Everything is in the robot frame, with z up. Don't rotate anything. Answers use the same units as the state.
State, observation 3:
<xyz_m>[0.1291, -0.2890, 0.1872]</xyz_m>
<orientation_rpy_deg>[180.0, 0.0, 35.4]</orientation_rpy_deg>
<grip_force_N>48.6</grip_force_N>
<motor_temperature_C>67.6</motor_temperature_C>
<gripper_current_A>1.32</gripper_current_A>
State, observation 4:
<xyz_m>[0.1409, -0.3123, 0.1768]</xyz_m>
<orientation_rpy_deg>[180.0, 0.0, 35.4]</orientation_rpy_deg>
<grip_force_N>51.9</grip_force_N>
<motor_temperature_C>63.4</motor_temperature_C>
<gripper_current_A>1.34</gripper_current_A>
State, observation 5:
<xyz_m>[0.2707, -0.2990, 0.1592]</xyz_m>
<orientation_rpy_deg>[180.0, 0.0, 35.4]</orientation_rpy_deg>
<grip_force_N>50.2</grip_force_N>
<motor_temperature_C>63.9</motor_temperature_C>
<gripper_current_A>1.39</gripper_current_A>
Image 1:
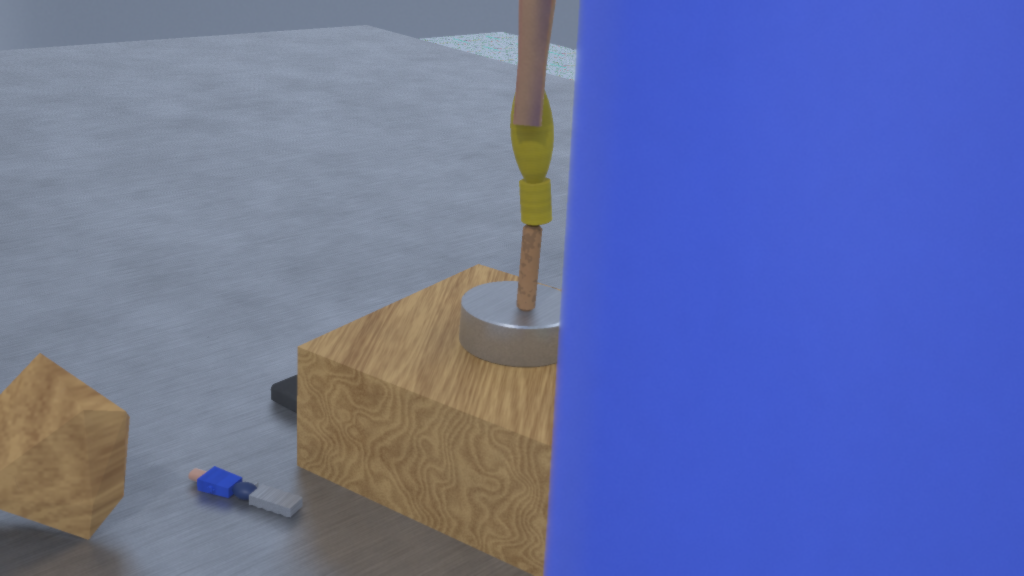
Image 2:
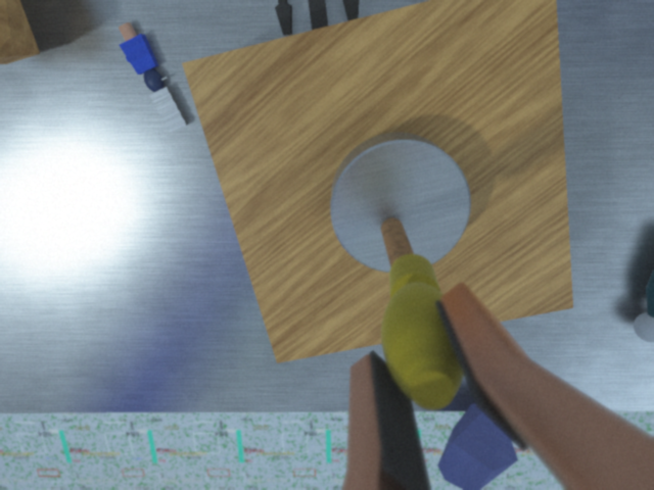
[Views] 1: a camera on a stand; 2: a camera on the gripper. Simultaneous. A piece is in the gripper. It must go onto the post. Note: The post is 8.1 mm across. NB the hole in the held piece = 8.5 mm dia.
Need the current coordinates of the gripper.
[0.2707, -0.2990, 0.1592]

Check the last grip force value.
50.2 N
